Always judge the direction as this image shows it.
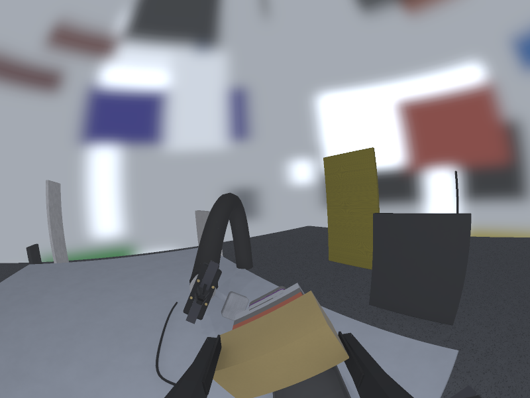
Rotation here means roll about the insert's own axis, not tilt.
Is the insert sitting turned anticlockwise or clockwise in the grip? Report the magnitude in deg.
31° anticlockwise
